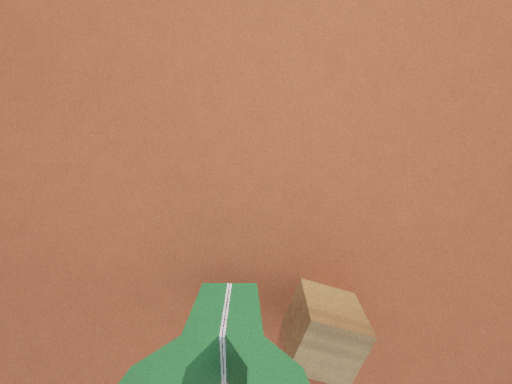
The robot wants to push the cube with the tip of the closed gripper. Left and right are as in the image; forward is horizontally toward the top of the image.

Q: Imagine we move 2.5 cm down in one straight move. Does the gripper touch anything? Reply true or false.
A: true

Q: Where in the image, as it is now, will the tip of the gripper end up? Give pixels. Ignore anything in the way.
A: (234, 268)

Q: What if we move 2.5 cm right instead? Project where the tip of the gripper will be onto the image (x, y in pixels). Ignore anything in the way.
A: (293, 303)
